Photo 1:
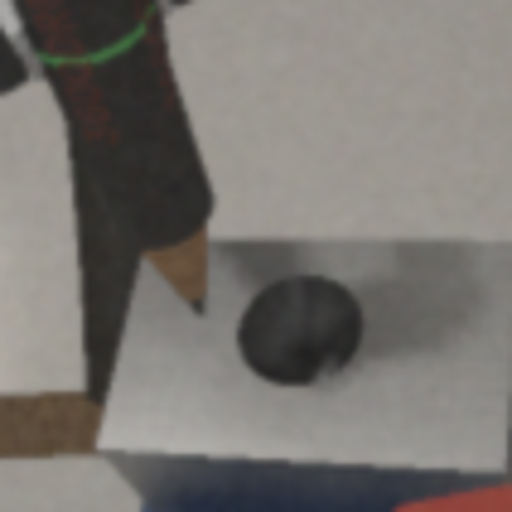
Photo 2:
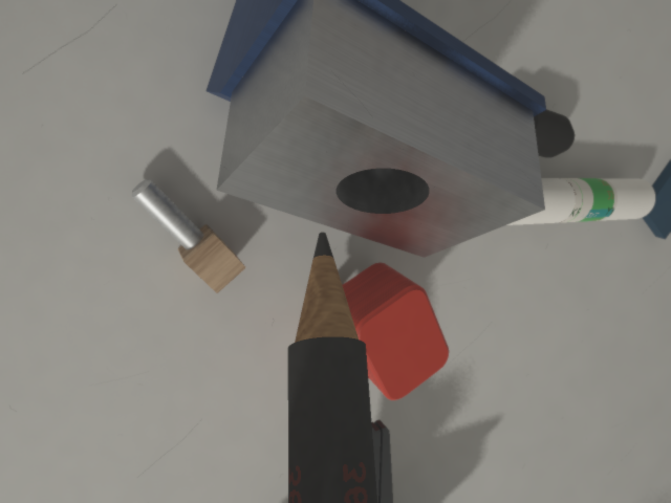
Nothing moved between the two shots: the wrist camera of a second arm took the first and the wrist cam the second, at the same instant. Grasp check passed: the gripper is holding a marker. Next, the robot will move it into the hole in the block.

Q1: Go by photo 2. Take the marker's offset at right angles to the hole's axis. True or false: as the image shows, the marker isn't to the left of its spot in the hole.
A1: False
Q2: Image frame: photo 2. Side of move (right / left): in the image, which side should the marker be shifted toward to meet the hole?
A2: Right
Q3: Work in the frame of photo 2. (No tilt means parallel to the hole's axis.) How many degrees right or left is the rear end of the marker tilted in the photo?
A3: 5.5° right.
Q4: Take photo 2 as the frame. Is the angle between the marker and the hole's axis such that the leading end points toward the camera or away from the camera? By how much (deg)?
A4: 3.1 degrees away
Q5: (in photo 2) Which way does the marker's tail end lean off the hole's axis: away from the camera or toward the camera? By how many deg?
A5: 3.1 degrees toward
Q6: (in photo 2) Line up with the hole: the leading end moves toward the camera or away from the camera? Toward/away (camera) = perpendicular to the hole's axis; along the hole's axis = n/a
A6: away
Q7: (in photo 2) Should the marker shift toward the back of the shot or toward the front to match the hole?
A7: Toward the back
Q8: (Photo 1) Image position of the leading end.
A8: (201, 313)
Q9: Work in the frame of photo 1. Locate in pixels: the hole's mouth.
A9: (299, 329)
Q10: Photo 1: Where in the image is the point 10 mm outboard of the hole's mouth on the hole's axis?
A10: (288, 302)
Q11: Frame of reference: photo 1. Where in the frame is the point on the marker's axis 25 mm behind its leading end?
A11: (168, 225)
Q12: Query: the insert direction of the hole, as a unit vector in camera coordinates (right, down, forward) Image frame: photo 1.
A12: [0.34, 0.42, 0.84]
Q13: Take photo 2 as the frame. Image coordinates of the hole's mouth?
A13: (382, 193)
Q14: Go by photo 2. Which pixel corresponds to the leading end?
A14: (322, 233)
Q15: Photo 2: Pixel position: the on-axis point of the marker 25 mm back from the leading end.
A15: (326, 329)
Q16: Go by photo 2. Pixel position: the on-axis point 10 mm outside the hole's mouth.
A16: (381, 226)
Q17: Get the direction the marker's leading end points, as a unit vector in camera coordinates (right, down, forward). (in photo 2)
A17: [-0.05, -0.90, 0.42]
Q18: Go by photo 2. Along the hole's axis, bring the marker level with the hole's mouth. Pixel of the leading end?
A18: (325, 183)
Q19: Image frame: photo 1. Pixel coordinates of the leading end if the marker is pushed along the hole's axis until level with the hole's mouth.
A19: (222, 351)
